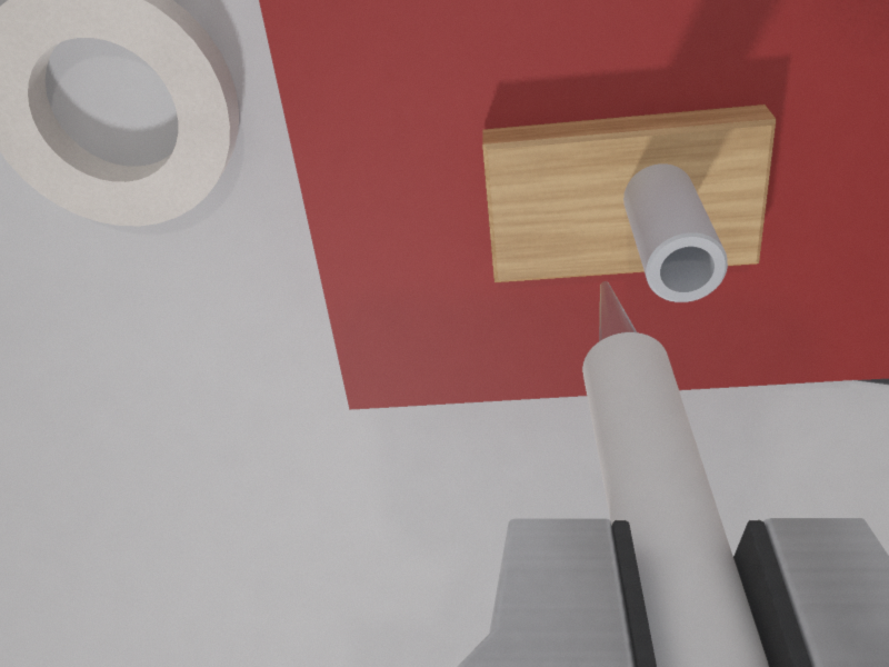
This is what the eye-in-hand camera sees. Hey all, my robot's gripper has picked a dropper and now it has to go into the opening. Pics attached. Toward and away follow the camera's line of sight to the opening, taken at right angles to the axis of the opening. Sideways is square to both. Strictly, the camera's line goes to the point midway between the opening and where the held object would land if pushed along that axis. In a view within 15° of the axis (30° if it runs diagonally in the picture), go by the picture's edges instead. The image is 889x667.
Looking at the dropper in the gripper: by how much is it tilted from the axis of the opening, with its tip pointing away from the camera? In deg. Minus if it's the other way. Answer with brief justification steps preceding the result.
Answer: If it were straight, the dropper would be seen about 32° from end-on
It's seen about 33° from end-on
Its rear end leans 33 - 32 = 1° farther from the camera, so its tip points closer to the camera
Final answer: -1

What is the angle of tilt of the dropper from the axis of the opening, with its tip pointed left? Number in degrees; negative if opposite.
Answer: 1

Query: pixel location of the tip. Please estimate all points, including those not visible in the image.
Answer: [604, 285]

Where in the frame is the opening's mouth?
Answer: [687, 269]

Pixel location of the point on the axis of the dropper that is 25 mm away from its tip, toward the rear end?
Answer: [635, 408]

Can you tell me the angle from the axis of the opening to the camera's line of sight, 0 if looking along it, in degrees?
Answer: 33

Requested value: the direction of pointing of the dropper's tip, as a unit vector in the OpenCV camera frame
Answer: [0.02, -0.58, 0.81]

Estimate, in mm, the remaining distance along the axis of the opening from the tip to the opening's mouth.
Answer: 4.4 mm

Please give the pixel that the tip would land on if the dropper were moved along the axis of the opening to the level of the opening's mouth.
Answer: [600, 268]

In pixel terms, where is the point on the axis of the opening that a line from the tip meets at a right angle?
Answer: [693, 286]
